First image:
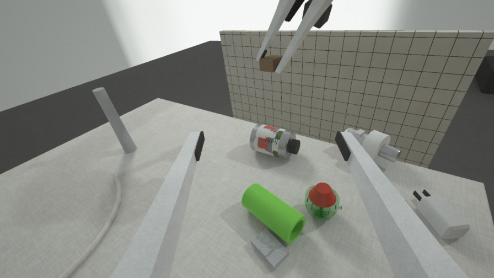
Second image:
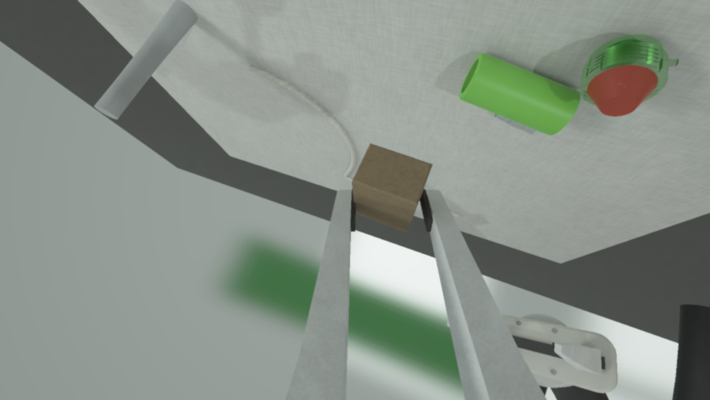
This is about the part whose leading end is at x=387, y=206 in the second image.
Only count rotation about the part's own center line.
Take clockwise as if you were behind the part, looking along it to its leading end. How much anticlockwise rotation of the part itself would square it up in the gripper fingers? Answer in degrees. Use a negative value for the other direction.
+23

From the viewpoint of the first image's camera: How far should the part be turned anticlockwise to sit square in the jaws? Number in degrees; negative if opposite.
-23

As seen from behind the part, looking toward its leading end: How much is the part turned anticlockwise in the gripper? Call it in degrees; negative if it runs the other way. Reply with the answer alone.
-23

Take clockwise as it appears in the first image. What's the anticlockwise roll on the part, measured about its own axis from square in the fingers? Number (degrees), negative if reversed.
+23

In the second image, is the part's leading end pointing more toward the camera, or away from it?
Away
